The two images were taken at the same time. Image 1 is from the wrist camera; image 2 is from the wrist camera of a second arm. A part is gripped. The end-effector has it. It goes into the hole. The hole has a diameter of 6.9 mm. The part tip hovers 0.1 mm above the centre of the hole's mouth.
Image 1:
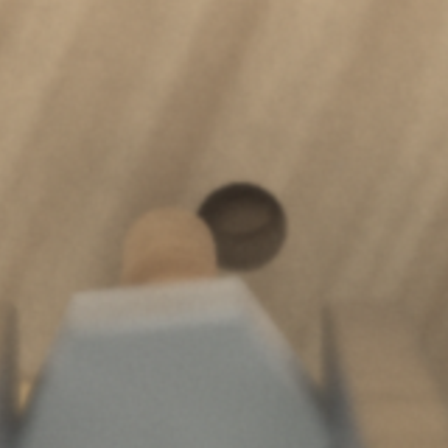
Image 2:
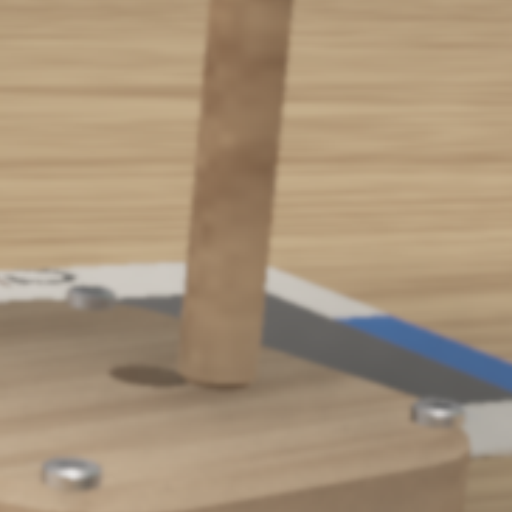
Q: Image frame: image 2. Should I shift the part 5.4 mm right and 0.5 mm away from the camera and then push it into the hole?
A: No. That move goes the wrong way. Move the part 5.4 mm left and 0.5 mm away from the camera. Then slide it straight in.
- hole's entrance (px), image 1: [240, 227]
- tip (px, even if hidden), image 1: [169, 248]
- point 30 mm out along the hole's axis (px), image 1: [257, 348]
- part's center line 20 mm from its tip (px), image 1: [170, 326]
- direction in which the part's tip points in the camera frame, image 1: [-0.03, -0.28, 0.96]
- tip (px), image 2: [216, 381]
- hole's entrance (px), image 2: [150, 376]
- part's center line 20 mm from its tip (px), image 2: [238, 138]
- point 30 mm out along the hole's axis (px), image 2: [181, 6]
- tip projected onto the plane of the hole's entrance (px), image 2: [216, 383]
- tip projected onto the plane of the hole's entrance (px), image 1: [169, 247]
